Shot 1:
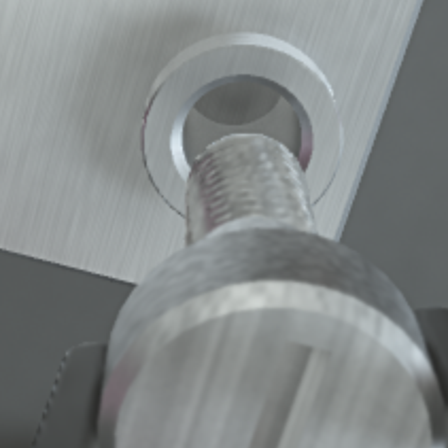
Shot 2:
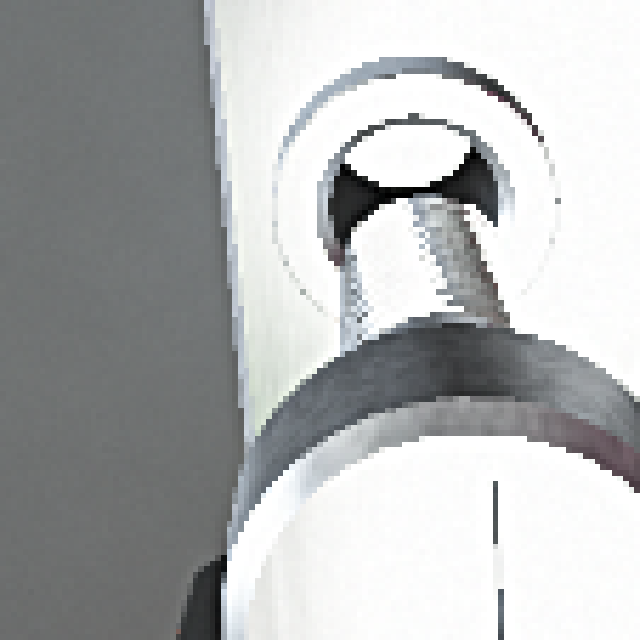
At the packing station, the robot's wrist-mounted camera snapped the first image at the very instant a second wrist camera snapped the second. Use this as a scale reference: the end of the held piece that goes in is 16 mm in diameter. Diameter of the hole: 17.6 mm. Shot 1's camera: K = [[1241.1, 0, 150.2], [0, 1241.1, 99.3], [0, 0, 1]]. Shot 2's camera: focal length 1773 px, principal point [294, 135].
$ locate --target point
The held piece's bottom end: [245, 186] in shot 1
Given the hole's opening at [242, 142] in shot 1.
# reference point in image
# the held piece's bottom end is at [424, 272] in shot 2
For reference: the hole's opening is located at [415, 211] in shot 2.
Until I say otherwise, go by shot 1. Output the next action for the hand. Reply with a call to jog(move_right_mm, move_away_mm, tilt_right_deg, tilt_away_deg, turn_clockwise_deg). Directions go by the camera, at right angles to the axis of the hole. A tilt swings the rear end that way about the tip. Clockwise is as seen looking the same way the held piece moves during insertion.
jog(0.2, 0.0, 0, 0, 0)
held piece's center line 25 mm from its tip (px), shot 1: [254, 270]
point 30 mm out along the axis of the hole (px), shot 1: [251, 226]
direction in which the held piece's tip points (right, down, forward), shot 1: [0.03, -0.31, 0.95]
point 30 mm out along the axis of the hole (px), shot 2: [429, 330]
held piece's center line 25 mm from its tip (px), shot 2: [439, 388]
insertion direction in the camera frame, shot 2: [0.02, -0.30, 0.95]
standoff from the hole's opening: 17 mm
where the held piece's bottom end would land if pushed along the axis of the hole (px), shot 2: [416, 210]
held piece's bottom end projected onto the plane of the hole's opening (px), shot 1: [240, 143]
